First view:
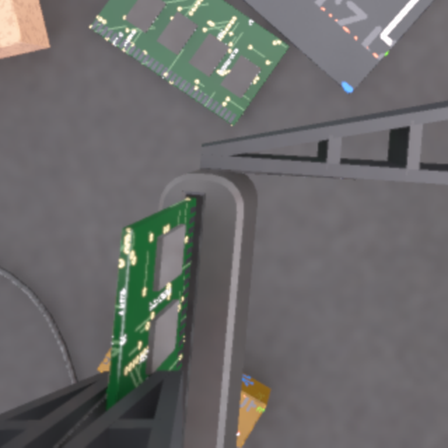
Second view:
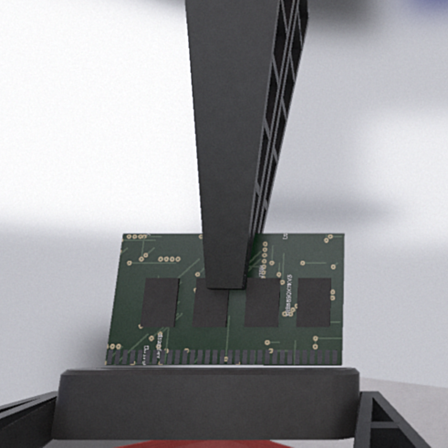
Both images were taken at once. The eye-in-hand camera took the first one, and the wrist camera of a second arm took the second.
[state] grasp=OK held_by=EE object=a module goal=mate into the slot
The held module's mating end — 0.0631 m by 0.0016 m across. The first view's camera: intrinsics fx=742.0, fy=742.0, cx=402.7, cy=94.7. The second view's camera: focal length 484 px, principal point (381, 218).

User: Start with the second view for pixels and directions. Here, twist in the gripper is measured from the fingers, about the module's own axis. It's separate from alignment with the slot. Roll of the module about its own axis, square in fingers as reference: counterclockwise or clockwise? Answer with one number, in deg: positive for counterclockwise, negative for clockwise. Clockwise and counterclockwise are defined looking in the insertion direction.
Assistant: -5.3
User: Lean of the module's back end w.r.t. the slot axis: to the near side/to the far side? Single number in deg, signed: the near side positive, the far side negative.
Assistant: 0.1
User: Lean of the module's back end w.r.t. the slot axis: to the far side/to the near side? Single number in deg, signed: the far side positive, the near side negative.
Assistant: -0.1
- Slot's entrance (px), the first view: (179, 357)
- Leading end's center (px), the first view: (178, 356)
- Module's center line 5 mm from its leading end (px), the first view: (171, 365)
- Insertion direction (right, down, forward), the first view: [-0.01, 0.01, 1.00]
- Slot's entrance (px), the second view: (222, 368)
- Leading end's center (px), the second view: (224, 365)
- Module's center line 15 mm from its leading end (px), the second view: (228, 308)
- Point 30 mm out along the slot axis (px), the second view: (231, 257)
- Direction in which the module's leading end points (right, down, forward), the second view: [0.00, 0.97, -0.25]
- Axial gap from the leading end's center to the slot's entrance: 0.7 mm
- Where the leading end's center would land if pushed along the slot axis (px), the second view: (224, 368)
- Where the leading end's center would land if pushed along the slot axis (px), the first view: (179, 355)
